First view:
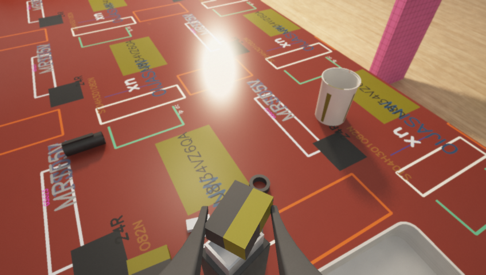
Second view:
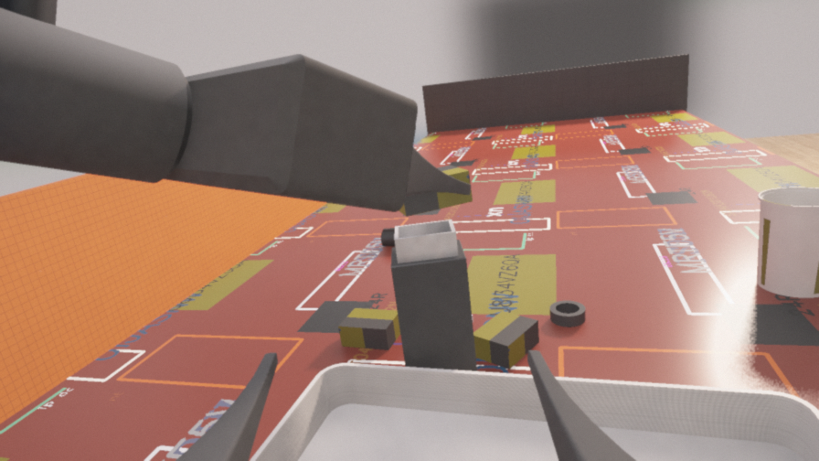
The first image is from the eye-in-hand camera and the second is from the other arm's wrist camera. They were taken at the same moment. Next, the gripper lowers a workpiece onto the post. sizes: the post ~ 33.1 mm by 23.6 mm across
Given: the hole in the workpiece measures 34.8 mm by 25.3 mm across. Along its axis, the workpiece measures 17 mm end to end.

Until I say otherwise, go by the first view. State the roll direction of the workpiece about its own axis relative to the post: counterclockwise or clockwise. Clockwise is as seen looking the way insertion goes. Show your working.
Across its leading end, its midline runs from (222, 215) to (259, 234)
Matched to the post, that would run from (225, 210) to (256, 238)
So it's rolled about 16° counterclockwise
So: counterclockwise
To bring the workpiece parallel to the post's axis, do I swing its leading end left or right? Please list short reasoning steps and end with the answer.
Leading end at (240, 224)
10 mm back along its center line: (240, 216)
If it were straight, that would be at (240, 216)
The difference has a component of 0.7 px left
At about 1.61 px/mm, that's 0.7 / 1.61 = 0.4 mm
Its rear end leans asin(0.4 / 10) = 2° that way, so its leading end points right
So: left
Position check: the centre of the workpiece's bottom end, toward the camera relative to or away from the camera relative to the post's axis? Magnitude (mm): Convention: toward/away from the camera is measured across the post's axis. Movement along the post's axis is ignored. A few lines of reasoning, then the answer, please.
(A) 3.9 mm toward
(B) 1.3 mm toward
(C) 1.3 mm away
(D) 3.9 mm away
The first view: leading end at (240, 224), post at (234, 239)
The second view: leading end at (431, 204), post at (424, 229)
Let g be the gap along the axis, d the offset away from the first view's camera, and s the offset to the right in the first view
s ≈ 4.1 mm
In the first view it looks 9.0 mm out along the axis: 0.41 g + 0.91 d - 0.02 s = 9.0
In the second view it looks 12.9 mm out along the axis: 0.95 g + 0.22 d - 0.21 s = 12.9
Solving: g = 13.6 mm, d = 3.9 mm
So: D
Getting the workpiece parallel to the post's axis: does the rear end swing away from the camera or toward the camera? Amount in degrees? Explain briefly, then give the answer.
If it were straight, the workpiece would be seen about 27° from end-on
It's seen about 27° from end-on
Its rear end leans 27 - 27 = 0°
So: 0 degrees
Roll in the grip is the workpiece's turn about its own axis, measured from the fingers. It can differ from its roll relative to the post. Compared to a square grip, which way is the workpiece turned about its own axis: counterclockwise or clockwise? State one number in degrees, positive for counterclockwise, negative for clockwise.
-30
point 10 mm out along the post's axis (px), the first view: (234, 232)
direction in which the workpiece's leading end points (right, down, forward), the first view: [0.03, 0.69, 0.72]
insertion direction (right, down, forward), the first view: [-0.01, 0.69, 0.72]
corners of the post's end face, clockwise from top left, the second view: (394, 226), (451, 219), (455, 231), (394, 239)
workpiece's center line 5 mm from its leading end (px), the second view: (430, 195)
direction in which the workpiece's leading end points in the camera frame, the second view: [0.16, 0.95, 0.28]
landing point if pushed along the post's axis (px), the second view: (434, 227)
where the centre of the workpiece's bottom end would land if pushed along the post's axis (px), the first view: (240, 233)
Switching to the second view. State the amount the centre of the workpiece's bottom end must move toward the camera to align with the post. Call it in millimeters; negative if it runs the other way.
+0.1
